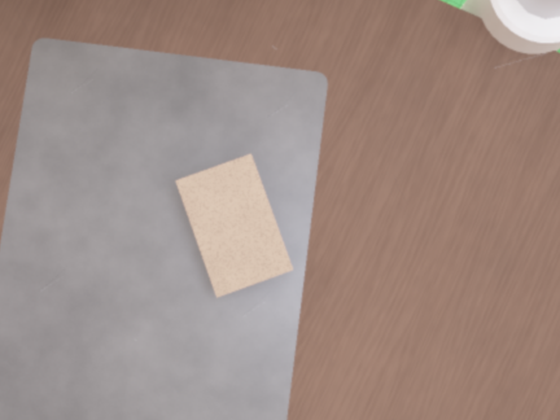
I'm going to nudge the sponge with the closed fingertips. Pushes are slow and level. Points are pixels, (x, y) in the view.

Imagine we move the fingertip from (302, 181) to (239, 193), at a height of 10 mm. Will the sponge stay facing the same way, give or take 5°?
No
